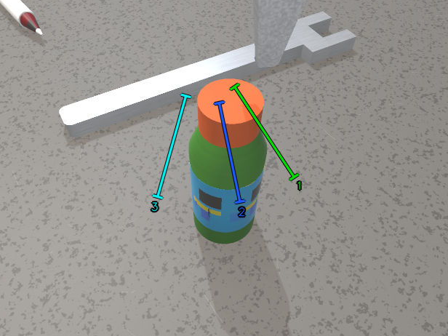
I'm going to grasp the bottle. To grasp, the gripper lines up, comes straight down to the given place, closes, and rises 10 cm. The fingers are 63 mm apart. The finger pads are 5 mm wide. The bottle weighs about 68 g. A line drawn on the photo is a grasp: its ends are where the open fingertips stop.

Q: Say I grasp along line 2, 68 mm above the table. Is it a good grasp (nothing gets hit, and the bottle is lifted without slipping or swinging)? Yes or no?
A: Yes
